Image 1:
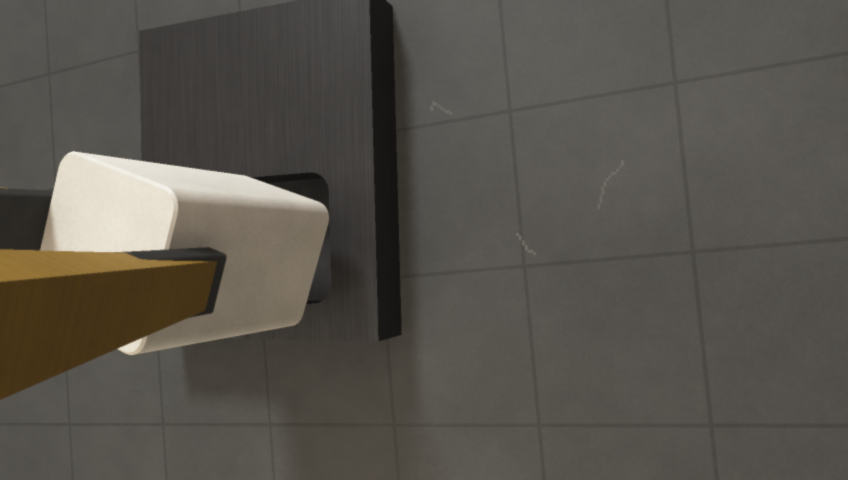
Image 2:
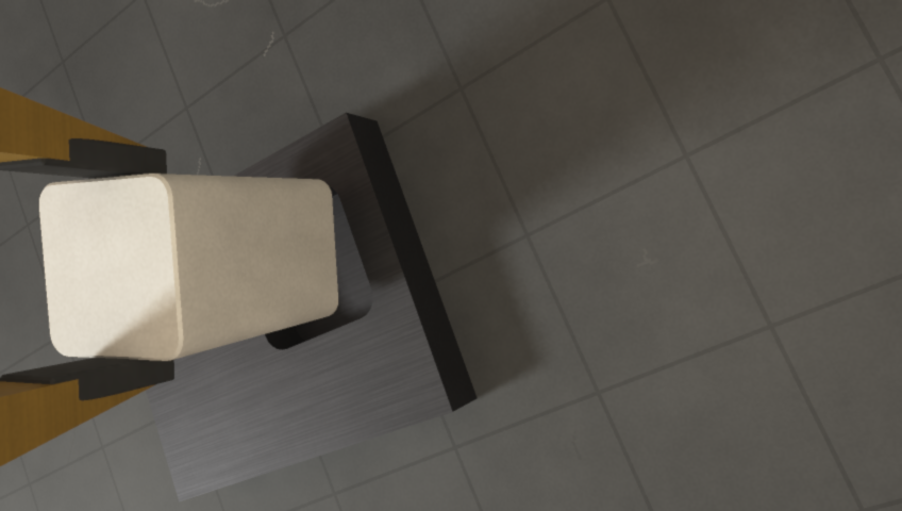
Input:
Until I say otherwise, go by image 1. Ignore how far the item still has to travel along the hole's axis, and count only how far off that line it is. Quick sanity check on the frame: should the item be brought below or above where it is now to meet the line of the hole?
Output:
Above
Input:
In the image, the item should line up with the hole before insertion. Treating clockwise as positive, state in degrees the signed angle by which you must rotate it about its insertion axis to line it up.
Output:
-20.0°
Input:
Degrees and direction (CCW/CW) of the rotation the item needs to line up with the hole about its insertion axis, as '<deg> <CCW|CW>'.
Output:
20.0 CCW
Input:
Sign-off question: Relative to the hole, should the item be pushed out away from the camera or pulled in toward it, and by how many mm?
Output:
Out away from the camera, 5 mm
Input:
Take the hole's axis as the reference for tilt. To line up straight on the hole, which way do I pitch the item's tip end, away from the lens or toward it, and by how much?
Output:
Away from the lens, 3.1°
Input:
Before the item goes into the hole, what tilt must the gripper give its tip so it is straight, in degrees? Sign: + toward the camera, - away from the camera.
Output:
-3.1°
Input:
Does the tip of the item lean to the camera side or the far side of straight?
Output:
It leans to the camera side, by 3.1°.
